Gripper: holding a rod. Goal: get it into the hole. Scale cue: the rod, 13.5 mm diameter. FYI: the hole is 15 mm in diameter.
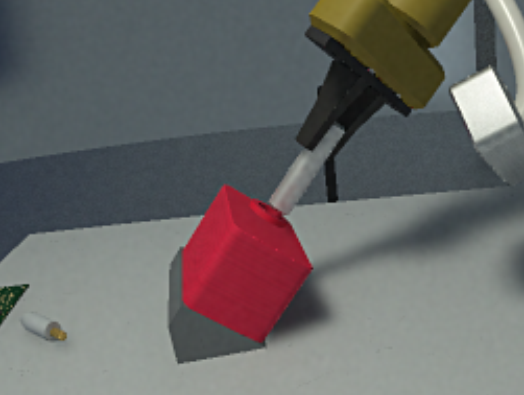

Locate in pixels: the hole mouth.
[270, 210]
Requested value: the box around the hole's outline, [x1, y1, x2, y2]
[258, 203, 281, 218]
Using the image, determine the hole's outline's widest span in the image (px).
27
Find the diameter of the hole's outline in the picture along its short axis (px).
5
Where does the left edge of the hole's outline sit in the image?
[258, 203]
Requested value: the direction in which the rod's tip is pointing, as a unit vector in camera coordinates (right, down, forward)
[-0.57, 0.81, 0.12]
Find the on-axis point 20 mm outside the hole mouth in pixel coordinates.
[290, 180]
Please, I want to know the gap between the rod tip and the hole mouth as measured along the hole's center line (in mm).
3.1
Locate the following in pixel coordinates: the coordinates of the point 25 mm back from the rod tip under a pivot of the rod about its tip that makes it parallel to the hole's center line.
[303, 171]
